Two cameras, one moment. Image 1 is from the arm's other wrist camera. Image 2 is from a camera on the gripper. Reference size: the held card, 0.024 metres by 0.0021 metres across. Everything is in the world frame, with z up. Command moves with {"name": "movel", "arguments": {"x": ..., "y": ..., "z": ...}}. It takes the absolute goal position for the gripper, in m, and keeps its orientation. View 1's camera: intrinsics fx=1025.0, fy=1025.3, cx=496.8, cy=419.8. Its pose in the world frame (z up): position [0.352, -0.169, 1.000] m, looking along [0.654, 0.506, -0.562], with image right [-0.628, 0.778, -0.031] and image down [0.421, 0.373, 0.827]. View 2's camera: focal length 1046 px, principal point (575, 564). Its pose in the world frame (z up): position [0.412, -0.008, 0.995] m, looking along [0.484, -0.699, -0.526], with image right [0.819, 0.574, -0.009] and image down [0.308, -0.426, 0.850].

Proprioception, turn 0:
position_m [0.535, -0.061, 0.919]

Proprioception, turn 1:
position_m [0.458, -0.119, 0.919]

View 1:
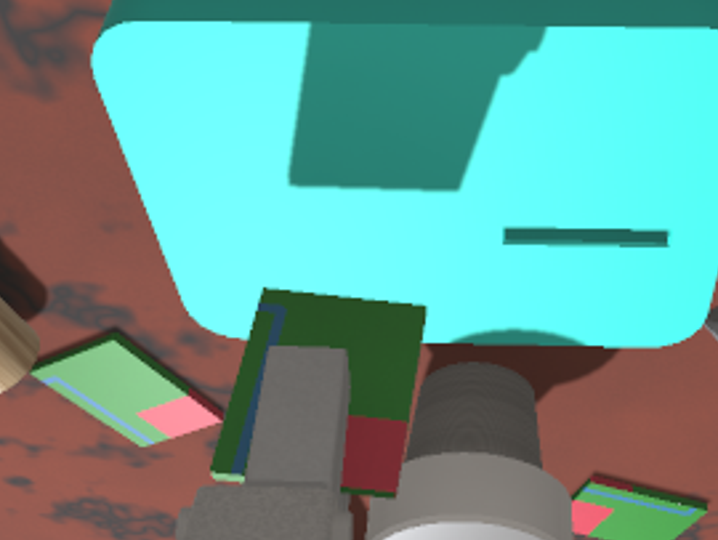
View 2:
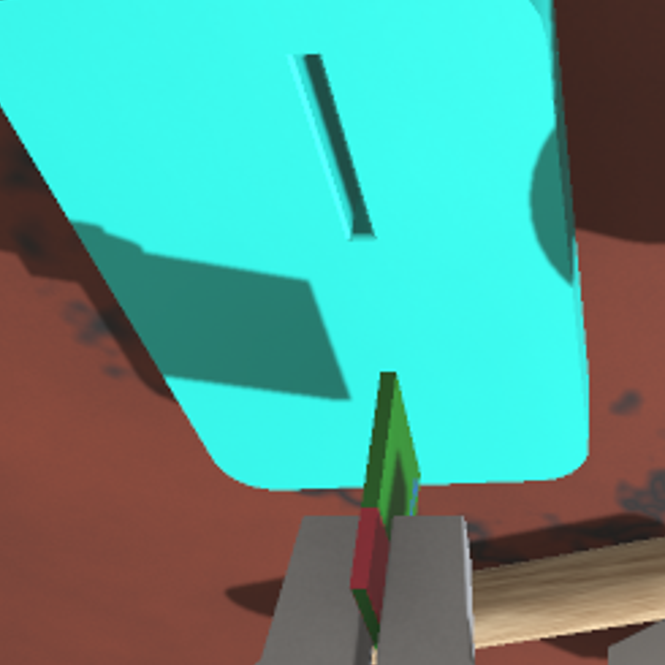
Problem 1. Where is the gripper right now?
[0.458, -0.119, 0.919]

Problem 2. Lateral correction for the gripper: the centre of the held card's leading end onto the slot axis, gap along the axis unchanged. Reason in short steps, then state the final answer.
Now at [0.458, -0.119, 0.919]
Move by [-0.024, 0.026, 0.000]
x: 0.458 - 0.024 = 0.434
y: -0.119 + 0.026 = -0.093
z: 0.919 + 0.000 = 0.919
So: {"name": "movel", "arguments": {"x": 0.434, "y": -0.093, "z": 0.919}}
